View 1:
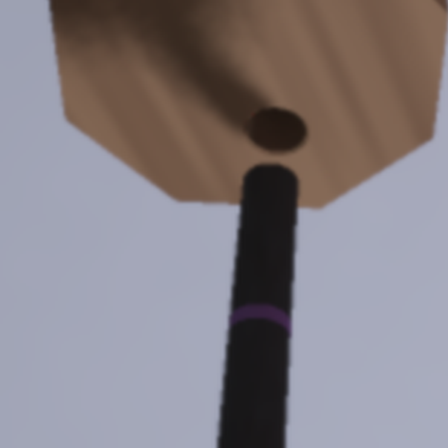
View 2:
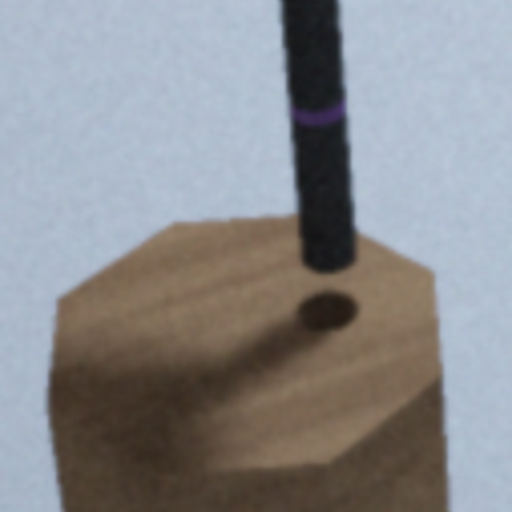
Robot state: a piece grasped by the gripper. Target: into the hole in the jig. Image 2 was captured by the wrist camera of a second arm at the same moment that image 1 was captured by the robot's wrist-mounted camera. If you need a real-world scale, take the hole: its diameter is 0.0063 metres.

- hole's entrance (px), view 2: [326, 310]
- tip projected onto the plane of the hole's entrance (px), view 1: [275, 136]
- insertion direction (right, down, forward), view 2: [0.03, 0.87, 0.49]
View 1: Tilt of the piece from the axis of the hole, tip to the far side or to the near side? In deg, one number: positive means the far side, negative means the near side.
0
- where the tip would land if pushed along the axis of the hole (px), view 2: [333, 310]
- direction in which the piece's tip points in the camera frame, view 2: [0.03, 0.87, 0.48]
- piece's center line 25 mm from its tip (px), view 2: [313, 48]
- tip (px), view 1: [270, 183]
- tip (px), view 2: [329, 256]
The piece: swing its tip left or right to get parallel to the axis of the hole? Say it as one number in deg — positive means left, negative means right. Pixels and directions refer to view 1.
-1
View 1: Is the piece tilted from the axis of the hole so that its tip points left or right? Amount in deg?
left, 1 degree
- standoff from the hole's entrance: 7 mm
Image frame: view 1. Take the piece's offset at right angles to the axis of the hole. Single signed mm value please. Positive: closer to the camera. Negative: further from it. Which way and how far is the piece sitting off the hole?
-1
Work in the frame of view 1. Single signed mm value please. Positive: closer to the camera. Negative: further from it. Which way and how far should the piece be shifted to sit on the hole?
1
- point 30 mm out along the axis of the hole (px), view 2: [307, 66]
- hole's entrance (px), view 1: [276, 131]
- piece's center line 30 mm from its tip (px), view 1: [252, 434]
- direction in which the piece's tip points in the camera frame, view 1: [0.01, -0.63, 0.78]
